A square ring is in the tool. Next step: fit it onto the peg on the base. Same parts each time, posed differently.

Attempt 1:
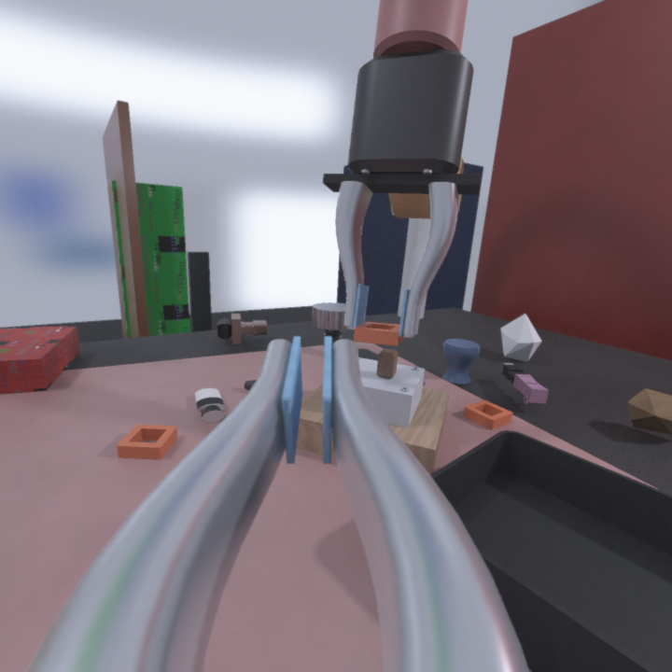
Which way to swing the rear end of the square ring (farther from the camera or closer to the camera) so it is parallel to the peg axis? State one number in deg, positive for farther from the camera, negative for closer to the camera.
-4

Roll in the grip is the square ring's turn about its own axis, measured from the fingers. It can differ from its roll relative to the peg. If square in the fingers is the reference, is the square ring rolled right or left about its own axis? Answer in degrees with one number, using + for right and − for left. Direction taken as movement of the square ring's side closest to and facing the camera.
0
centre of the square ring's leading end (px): x=380, y=339
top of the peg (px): x=388, y=350
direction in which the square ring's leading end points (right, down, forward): [-0.03, 0.98, 0.22]

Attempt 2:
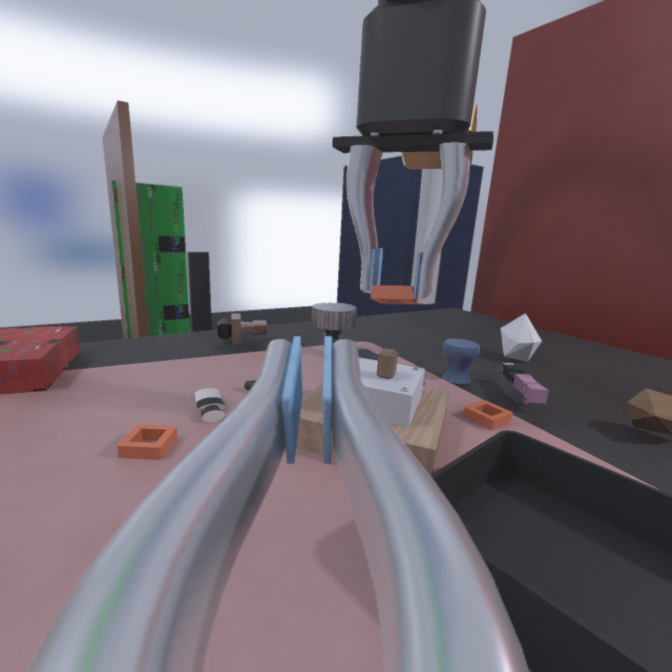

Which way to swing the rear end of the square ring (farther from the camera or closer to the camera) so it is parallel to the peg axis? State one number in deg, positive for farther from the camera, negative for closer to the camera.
-16

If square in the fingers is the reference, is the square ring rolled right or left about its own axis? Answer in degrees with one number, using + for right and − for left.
-1
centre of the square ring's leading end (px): x=395, y=301
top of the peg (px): x=388, y=350
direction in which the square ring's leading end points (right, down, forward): [-0.07, 1.00, 0.00]

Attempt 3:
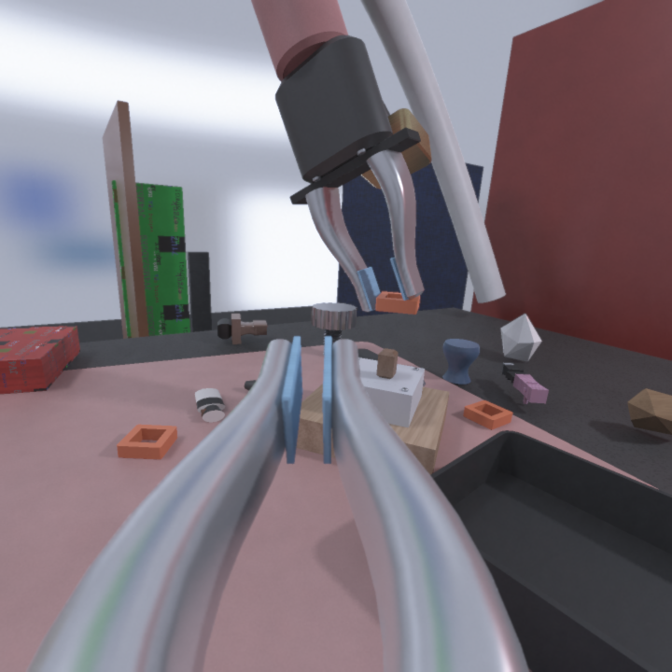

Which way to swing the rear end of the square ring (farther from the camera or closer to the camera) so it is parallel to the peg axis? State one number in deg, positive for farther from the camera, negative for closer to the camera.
1

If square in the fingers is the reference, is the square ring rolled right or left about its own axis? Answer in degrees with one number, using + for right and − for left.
18
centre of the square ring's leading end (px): x=397, y=308
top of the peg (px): x=388, y=350
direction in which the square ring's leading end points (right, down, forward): [-0.03, 0.95, 0.30]

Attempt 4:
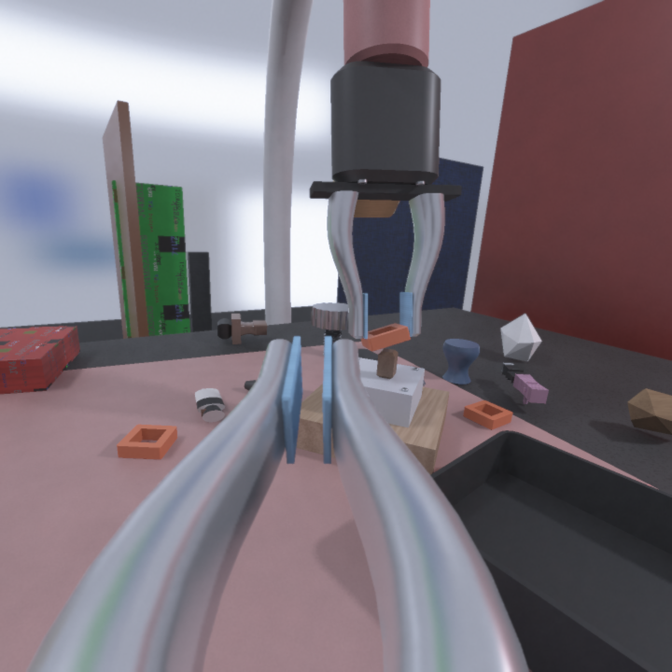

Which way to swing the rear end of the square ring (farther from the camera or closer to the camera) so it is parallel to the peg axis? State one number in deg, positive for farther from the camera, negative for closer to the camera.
-3

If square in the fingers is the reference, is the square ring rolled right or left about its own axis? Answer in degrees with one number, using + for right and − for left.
-1
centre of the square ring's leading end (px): x=385, y=342
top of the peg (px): x=388, y=350
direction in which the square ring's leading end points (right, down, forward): [0.27, 0.95, 0.17]

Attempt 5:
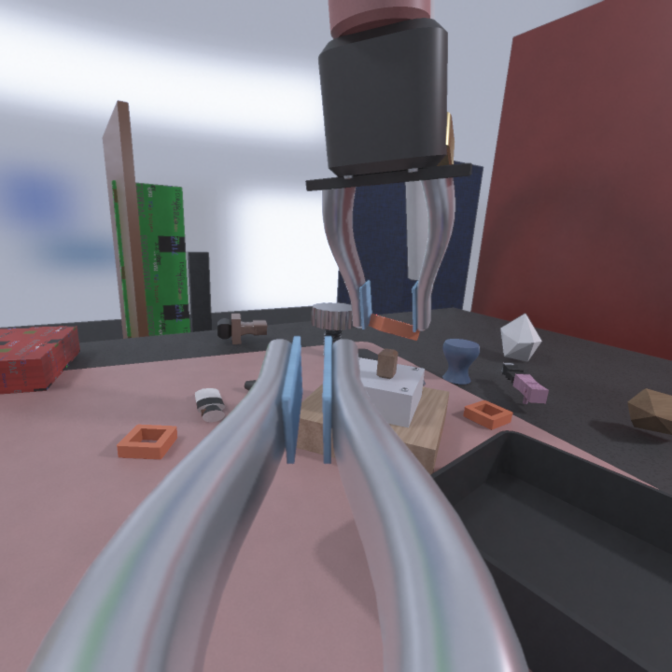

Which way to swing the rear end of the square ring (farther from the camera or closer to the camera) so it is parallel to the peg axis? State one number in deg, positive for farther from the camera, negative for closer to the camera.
-11

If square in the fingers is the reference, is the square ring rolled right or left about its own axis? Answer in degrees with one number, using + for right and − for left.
34
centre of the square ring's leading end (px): x=391, y=332
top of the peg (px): x=388, y=350
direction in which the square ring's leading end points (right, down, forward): [-0.27, 0.96, 0.12]

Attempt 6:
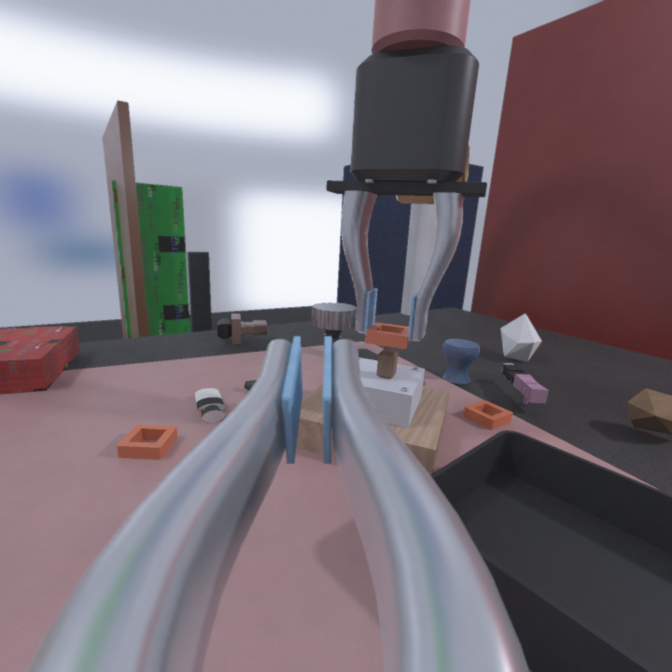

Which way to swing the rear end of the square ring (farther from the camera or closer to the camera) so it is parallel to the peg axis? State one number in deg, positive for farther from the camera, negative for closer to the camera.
0

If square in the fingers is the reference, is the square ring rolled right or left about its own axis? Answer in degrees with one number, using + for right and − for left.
0
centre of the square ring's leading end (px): x=389, y=341
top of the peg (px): x=388, y=350
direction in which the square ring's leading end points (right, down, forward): [-0.05, 0.96, 0.28]
